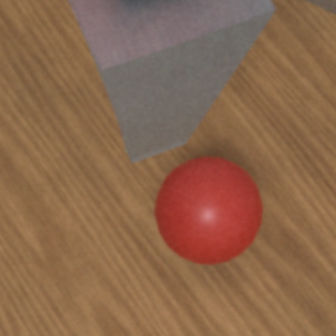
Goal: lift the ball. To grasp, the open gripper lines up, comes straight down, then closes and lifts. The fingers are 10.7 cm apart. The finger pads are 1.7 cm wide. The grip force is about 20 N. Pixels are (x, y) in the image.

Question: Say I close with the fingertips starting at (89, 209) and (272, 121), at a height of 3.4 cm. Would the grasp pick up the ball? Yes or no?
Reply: No
